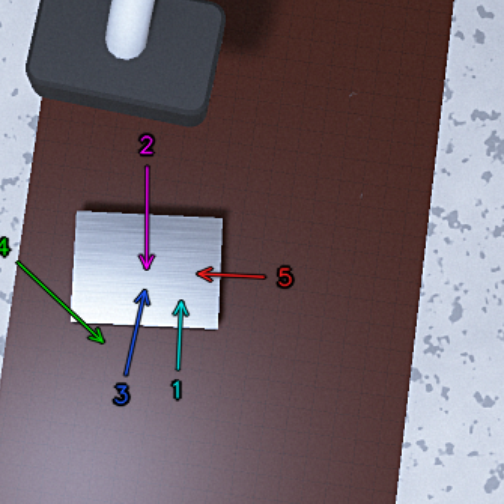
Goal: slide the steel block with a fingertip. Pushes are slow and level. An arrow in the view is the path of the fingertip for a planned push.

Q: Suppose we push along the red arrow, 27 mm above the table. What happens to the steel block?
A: It slides along with almost no turn.
